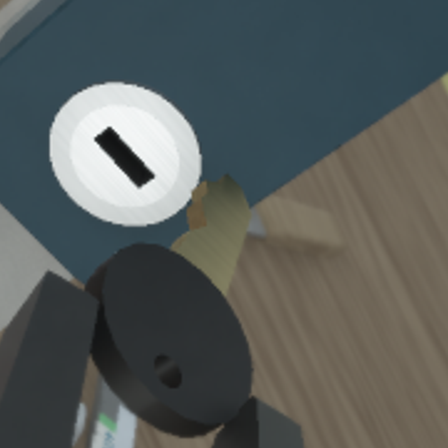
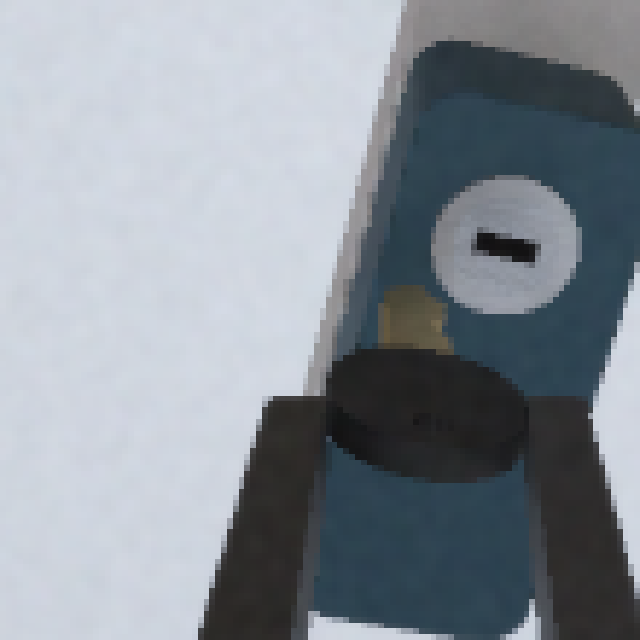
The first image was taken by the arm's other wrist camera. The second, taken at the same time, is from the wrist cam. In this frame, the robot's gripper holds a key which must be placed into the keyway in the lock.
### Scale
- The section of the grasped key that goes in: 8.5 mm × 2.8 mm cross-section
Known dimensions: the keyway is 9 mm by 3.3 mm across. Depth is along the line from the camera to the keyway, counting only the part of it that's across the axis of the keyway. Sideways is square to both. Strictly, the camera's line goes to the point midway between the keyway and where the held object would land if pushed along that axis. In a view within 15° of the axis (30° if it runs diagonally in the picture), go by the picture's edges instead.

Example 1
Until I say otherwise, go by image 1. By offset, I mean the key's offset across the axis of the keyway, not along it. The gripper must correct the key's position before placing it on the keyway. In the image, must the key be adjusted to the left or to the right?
To the left

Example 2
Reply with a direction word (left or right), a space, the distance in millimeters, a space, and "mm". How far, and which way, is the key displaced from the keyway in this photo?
right 13.7 mm

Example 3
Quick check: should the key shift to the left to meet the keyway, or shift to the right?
It should shift to the left.

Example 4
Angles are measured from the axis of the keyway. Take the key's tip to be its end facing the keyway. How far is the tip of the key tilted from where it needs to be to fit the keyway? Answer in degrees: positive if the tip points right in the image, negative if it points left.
+2°

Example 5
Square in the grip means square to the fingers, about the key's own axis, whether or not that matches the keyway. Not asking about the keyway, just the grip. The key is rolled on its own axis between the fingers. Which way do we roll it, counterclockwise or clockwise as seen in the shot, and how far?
Counterclockwise, 10°

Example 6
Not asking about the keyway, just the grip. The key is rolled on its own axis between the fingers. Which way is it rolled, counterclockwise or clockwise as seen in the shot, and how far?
Clockwise, 10°

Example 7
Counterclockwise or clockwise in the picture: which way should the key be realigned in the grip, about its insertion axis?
counterclockwise

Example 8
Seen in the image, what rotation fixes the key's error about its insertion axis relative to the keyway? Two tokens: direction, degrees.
clockwise 4

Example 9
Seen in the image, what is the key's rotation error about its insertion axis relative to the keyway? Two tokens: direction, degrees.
anticlockwise 4

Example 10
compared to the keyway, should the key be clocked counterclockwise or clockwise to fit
clockwise

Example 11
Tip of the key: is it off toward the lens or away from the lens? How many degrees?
Toward the lens, 6°

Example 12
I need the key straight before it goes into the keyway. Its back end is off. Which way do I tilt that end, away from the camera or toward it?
Toward the camera.
